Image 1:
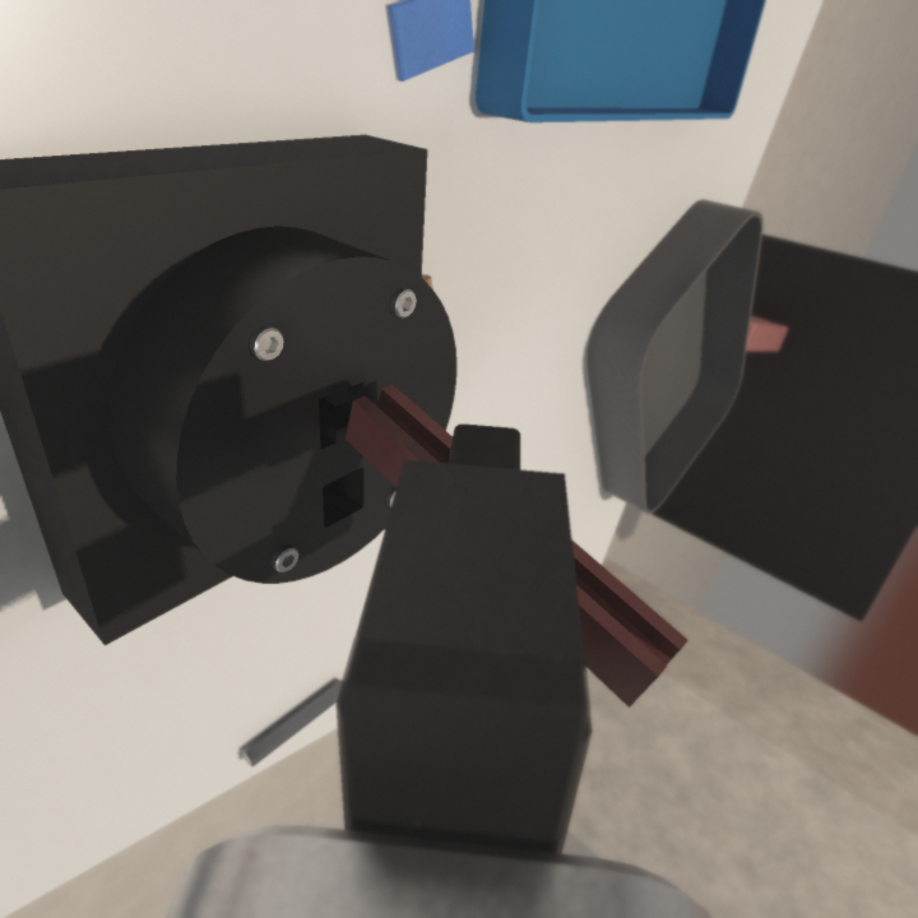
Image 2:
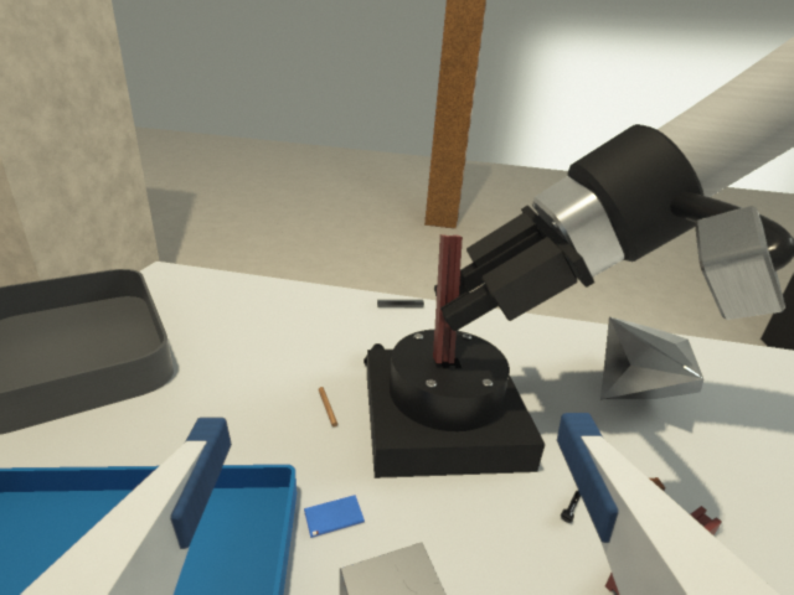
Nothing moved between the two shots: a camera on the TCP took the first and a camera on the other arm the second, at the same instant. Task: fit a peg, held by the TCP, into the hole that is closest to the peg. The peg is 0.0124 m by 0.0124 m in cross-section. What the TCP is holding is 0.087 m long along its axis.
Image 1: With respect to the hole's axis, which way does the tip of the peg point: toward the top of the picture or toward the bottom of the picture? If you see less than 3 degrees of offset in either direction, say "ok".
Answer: up
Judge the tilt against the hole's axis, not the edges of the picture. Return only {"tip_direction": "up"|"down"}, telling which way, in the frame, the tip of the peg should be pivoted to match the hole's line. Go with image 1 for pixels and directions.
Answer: {"tip_direction": "down"}
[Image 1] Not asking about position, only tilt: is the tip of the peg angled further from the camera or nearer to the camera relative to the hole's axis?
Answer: nearer
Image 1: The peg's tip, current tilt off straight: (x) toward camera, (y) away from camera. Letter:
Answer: x
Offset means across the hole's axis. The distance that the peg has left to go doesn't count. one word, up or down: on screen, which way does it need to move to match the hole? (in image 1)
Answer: down
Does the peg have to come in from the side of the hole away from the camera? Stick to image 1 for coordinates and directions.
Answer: Yes
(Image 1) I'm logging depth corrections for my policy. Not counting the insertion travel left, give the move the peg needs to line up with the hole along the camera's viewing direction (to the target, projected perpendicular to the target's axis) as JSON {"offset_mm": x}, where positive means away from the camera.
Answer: {"offset_mm": -4}
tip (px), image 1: x=368, y=411
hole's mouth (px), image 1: x=342, y=415
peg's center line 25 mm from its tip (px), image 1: x=439, y=475
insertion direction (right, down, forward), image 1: [-0.74, -0.41, 0.53]
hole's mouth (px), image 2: x=450, y=363
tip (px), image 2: x=443, y=359
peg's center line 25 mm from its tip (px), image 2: x=445, y=325
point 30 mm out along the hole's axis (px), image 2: x=455, y=326
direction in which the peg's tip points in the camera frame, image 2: [-0.04, 0.97, 0.22]
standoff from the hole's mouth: 3 mm
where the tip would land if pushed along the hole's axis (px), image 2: x=442, y=363
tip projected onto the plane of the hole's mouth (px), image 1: x=360, y=407
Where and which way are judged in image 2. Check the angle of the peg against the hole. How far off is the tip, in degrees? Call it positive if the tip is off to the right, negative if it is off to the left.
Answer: +4°
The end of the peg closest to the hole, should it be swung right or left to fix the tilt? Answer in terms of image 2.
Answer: It should be swung left.
